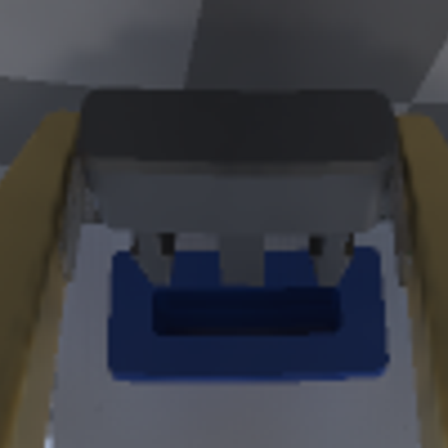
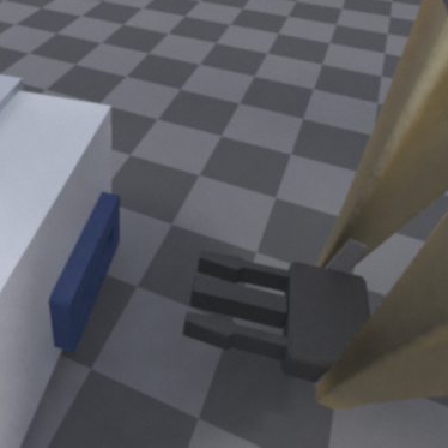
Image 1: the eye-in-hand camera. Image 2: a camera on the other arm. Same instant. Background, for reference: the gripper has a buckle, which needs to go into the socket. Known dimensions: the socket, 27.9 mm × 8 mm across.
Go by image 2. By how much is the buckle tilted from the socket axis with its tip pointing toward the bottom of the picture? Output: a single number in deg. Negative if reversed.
0
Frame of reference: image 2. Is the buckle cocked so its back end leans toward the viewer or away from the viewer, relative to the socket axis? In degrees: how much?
0°
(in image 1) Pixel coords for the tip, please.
[244, 263]
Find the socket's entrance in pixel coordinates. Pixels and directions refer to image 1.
[246, 312]
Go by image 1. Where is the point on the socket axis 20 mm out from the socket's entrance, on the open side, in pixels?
[244, 274]
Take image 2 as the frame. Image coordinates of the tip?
[192, 290]
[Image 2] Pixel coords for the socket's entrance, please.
[98, 268]
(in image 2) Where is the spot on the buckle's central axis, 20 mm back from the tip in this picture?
[270, 309]
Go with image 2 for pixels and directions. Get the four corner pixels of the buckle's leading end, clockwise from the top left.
[200, 249], [198, 265], [182, 335], [184, 319]
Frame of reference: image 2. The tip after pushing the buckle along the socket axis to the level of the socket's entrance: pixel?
[98, 268]
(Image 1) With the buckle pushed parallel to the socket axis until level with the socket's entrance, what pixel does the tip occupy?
[247, 314]
